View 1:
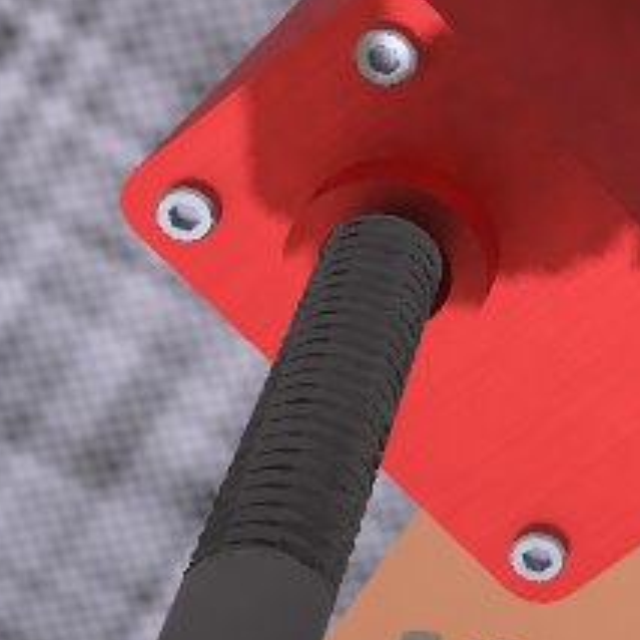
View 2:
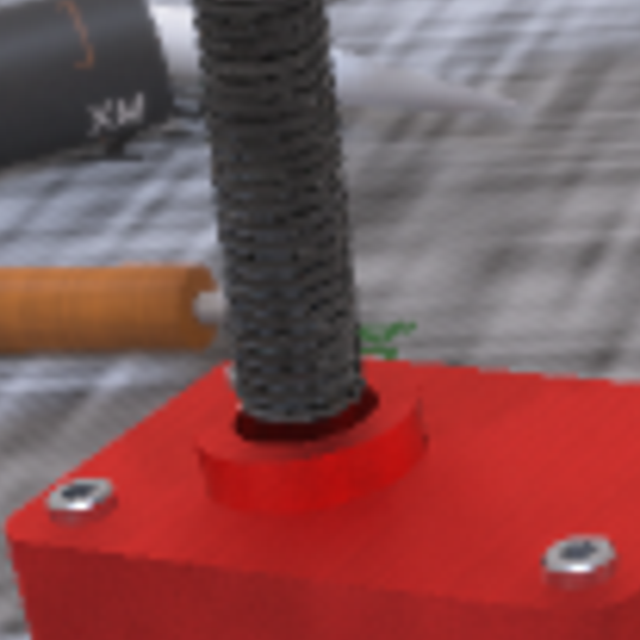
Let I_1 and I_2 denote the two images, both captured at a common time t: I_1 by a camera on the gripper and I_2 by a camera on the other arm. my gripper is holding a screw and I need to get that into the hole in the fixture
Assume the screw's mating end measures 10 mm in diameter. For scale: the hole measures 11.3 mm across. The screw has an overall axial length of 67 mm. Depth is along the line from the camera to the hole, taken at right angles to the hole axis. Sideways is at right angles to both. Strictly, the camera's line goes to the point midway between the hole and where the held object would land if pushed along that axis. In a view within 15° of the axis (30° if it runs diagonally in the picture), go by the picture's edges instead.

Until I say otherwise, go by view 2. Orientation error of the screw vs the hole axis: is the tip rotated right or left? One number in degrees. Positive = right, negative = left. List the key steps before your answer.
Tip at (301, 392)
30 mm back along its center line: (263, 36)
If it were straight, that would be at (224, 21)
The difference has a component of 34.7 px right
At about 13.85 px/mm, that's 34.7 / 13.85 = 2.5 mm
Its rear end leans asin(2.5 / 30) = 5° that way, so its tip points left
=> -5
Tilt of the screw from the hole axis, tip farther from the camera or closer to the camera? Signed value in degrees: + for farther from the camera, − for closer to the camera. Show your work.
If it were straight, the screw would be seen about 67° from end-on
It's seen about 59° from end-on
Its rear end leans 67 - 59 = 8° closer to the camera, so its tip points farther from the camera
=> 8
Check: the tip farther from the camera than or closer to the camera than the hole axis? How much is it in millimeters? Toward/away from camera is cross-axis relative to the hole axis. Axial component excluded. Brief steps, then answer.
View 2: tip at (301, 392), hole at (305, 412)
View 1: tip at (383, 259), hole at (384, 273)
Let g be the gap along the axis, d the offset away from view 2's camera, and s the offset to the right in view 2
s ≈ -0.1 mm
In view 2 it looks 1.5 mm out along the axis: 0.92 g + 0.39 d = 1.5
In view 1 it looks -0.9 mm out along the axis: 0.56 g - 0.78 d - 0.28 s = -0.9
Solving: g = 0.9 mm, d = 1.8 mm
=> farther, 1.8 mm
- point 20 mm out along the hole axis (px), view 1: (300, 413)
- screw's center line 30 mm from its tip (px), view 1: (278, 540)
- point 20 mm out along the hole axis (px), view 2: (255, 167)
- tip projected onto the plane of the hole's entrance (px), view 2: (303, 403)
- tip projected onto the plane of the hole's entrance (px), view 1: (386, 253)
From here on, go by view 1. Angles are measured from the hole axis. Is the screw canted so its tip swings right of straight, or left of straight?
Left
